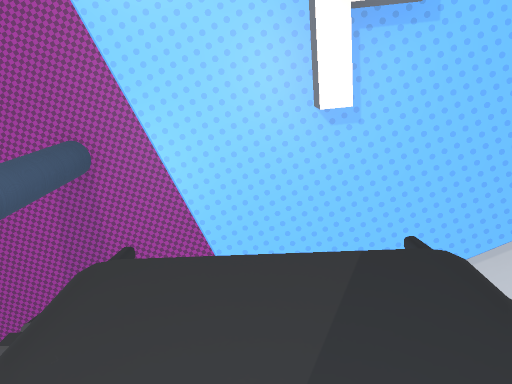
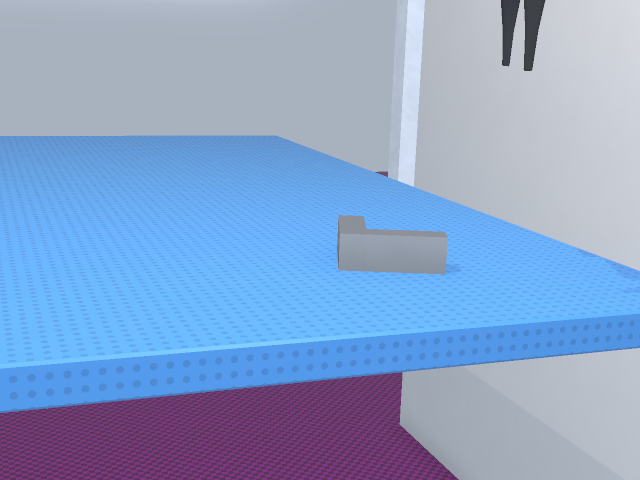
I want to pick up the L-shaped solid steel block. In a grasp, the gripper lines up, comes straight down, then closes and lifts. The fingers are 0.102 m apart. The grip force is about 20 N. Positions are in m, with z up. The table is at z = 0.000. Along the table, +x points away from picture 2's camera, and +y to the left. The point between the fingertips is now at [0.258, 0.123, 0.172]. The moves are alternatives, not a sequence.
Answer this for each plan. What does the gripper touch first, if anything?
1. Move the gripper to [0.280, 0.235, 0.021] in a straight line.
The L-shaped solid steel block
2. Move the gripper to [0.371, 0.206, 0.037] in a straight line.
Nothing
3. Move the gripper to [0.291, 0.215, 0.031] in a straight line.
Nothing
